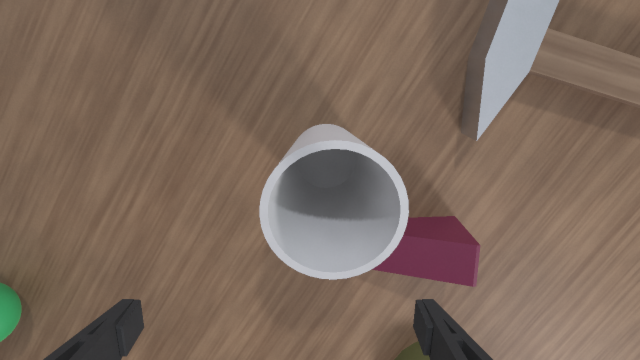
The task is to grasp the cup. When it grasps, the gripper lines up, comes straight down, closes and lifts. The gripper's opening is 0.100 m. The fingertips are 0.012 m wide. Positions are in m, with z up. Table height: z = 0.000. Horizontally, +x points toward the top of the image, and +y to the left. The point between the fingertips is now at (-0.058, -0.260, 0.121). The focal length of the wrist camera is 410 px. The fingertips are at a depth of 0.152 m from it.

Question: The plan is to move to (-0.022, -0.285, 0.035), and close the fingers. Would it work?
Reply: Yes.

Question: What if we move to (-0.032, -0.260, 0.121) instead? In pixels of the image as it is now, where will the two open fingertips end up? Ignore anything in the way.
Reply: (133, 249) and (419, 250)

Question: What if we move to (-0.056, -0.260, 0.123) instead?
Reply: (140, 312) and (415, 311)

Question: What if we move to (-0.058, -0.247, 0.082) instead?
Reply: (146, 261) and (364, 261)

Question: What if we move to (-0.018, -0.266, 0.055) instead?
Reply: (195, 160) and (397, 162)
